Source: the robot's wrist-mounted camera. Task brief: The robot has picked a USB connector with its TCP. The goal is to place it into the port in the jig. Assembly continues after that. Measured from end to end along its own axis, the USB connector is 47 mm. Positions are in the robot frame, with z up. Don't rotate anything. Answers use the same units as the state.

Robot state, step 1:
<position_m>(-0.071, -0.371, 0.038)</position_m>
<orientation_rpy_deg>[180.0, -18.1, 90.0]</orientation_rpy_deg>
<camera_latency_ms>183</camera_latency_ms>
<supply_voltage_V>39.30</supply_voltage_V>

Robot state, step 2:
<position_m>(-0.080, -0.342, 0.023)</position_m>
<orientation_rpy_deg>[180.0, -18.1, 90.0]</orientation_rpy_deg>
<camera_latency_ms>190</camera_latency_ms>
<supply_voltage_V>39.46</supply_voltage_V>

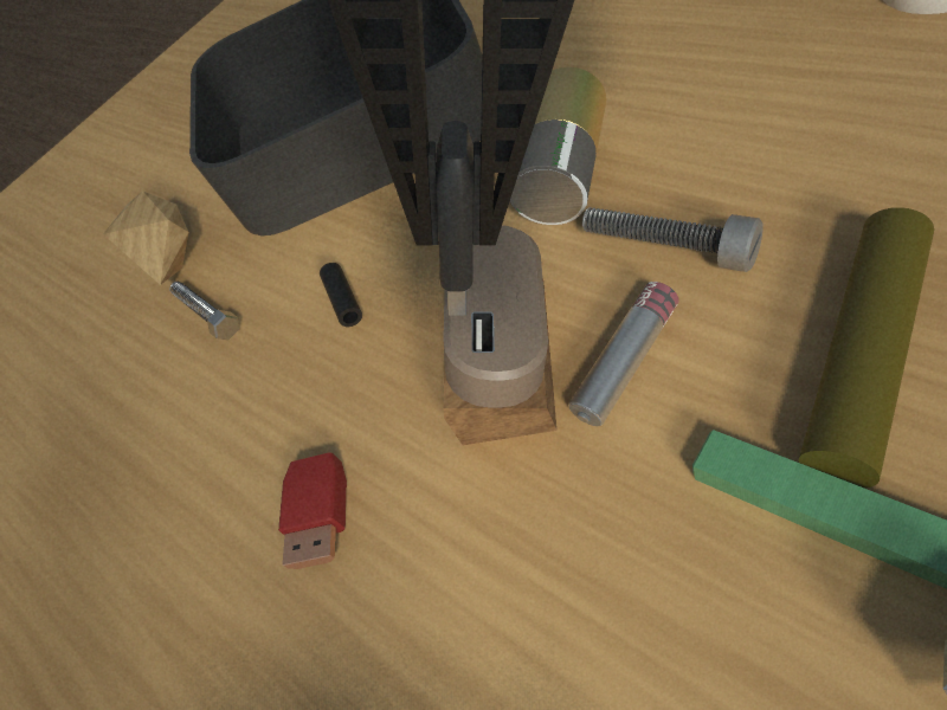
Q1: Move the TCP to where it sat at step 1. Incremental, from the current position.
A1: (0.009, -0.029, 0.015)
